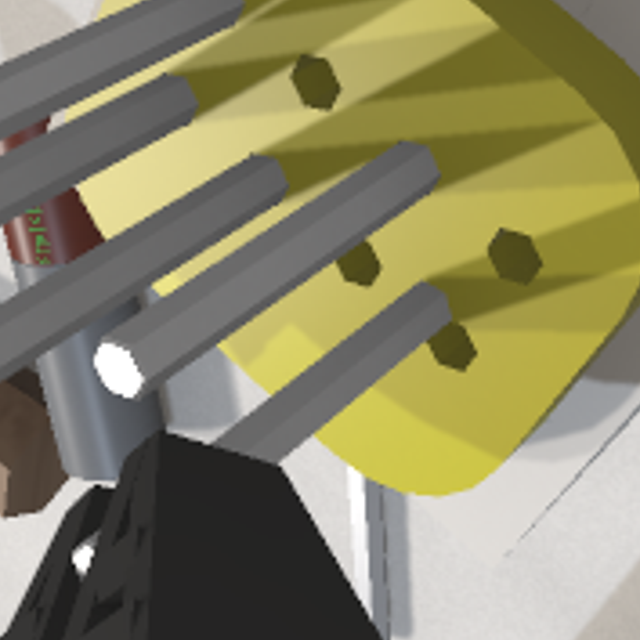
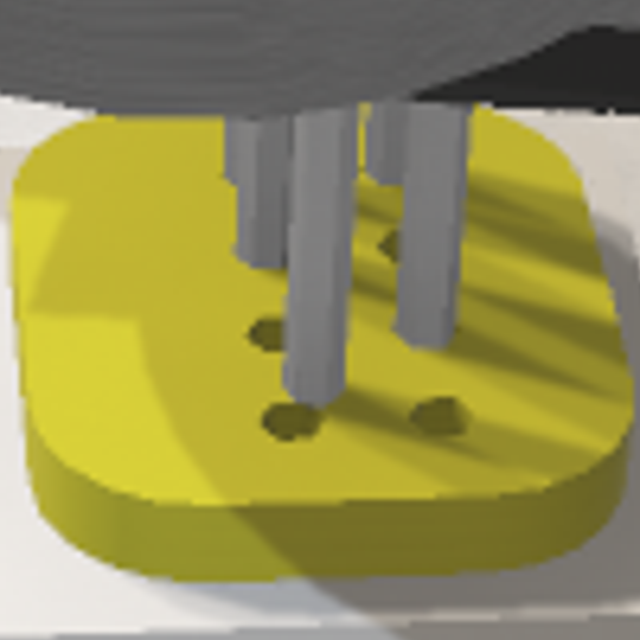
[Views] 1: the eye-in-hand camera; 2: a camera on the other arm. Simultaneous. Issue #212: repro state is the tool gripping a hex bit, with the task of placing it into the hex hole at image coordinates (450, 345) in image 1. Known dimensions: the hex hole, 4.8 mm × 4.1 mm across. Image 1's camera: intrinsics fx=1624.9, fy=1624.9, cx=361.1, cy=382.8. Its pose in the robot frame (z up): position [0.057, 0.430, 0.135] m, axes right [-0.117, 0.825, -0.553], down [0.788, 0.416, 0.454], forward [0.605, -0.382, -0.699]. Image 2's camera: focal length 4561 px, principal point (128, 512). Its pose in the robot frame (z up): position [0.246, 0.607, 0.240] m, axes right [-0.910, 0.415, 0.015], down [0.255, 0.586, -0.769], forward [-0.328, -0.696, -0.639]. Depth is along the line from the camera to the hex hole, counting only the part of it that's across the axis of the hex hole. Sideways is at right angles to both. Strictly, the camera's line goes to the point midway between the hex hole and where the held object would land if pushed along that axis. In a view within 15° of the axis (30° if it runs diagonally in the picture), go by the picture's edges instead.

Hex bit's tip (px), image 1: (429, 304)
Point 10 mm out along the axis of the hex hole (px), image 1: (380, 405)
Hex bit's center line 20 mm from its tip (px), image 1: (276, 428)
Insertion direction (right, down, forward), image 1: [0.55, -0.45, 0.70]
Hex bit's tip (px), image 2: (313, 391)
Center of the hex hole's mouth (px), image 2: (291, 421)
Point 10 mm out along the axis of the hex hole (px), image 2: (297, 307)
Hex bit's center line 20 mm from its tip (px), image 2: (325, 158)
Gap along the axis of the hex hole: 0 mm
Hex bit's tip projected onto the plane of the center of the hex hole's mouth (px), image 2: (312, 392)
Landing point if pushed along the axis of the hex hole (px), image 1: (430, 304)

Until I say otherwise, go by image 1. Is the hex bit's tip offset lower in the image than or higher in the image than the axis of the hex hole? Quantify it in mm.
Higher, 3 mm

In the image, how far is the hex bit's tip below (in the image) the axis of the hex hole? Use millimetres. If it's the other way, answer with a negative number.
-3

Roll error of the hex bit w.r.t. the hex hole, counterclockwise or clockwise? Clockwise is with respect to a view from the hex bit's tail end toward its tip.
Clockwise

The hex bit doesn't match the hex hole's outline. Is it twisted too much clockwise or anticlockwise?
clockwise

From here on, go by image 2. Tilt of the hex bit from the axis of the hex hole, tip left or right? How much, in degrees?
0 degrees

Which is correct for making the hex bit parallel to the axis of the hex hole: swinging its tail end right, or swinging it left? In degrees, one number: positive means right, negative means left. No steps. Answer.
0
